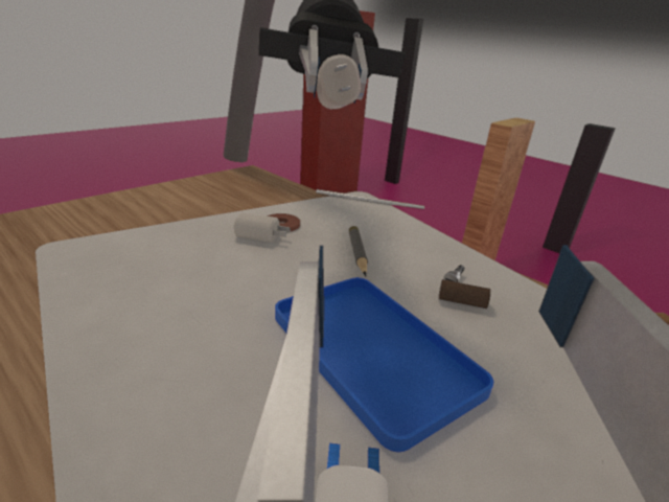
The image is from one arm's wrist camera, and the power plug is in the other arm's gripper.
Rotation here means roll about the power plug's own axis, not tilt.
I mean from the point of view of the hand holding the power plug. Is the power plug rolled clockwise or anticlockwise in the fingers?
Clockwise

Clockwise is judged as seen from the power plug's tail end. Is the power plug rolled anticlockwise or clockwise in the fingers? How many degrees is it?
19.1 degrees clockwise

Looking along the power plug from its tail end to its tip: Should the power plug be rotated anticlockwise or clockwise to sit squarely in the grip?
Anticlockwise

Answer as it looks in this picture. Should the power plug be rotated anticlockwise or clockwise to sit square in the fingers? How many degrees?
19.1 degrees clockwise
